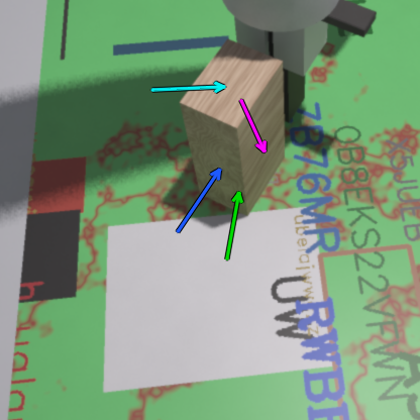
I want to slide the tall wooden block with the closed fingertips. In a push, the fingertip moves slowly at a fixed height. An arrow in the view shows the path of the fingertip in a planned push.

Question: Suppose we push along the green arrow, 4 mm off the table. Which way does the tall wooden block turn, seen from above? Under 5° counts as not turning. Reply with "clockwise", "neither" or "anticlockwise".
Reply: neither

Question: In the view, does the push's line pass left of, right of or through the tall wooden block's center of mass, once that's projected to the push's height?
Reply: Through it

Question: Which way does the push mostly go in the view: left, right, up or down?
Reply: up
